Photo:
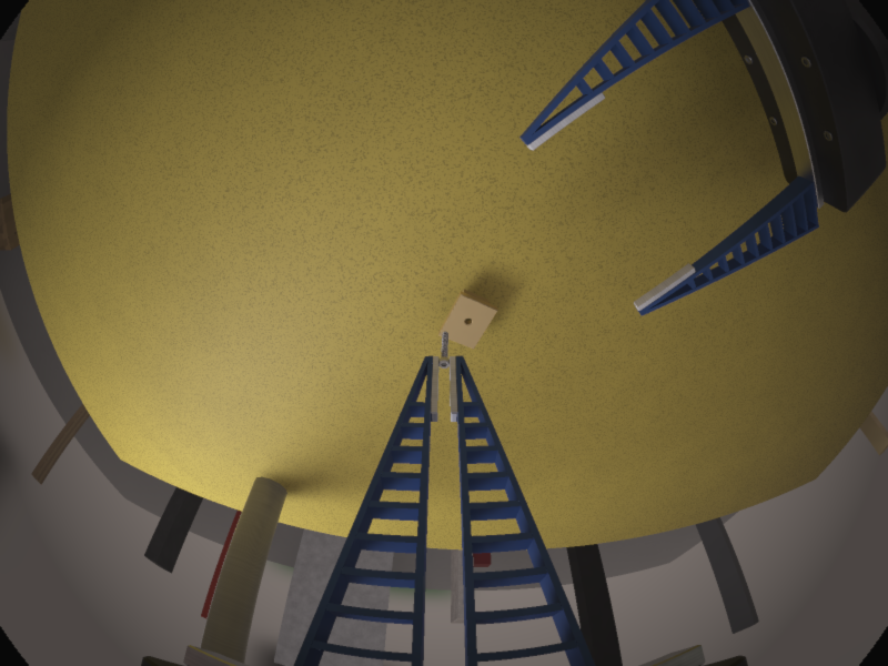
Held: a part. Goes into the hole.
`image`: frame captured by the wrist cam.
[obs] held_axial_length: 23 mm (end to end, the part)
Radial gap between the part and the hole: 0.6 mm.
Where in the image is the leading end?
(445, 333)
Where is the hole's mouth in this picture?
(468, 321)
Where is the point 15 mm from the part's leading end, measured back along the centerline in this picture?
(444, 352)
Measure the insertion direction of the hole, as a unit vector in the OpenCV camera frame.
[0.01, -0.54, 0.84]
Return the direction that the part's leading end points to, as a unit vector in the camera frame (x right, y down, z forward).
[0.03, -0.55, 0.83]
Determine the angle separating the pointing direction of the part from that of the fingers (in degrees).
2
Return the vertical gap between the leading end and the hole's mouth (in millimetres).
38.0
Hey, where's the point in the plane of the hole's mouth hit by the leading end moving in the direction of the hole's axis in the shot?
(445, 297)
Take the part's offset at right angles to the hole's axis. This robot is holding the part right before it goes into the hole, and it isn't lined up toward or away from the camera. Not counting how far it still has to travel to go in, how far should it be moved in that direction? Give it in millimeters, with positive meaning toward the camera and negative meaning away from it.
-16.7 mm
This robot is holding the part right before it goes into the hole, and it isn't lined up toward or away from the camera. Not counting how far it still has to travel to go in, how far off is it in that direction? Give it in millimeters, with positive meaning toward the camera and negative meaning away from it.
+16.7 mm
